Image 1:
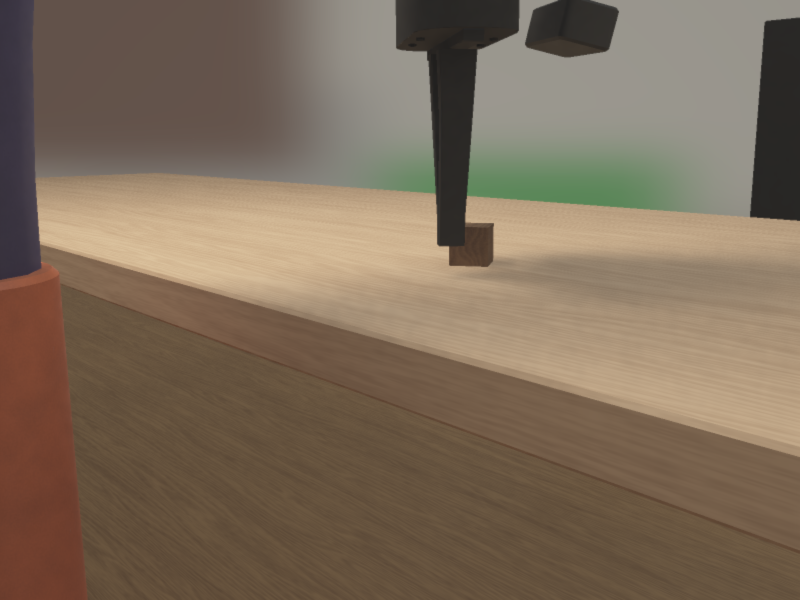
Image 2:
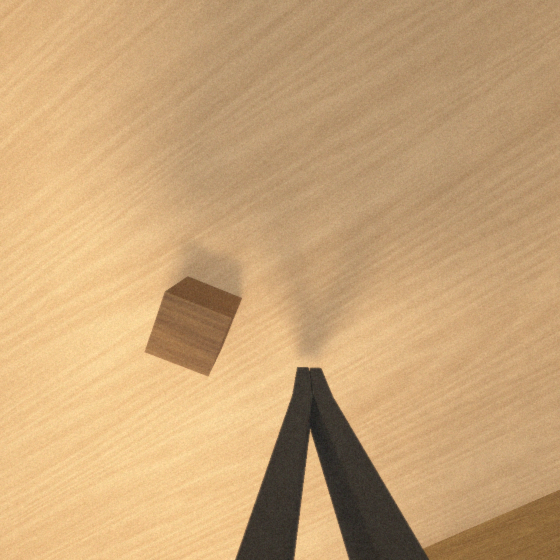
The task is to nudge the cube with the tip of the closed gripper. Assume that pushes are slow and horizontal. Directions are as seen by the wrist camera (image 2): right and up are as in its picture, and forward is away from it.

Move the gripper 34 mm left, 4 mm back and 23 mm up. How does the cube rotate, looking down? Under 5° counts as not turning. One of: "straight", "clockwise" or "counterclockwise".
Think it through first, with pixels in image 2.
The push goes from (308, 384) to (217, 326).
In image 2, it goes mostly left.
The center of mass is at (197, 322). Projected to the push's height, it's at (192, 328).
The push's line passes above the center of mass.
Pushing left, above the center of mass, turns it counterclockwise.
Answer: counterclockwise
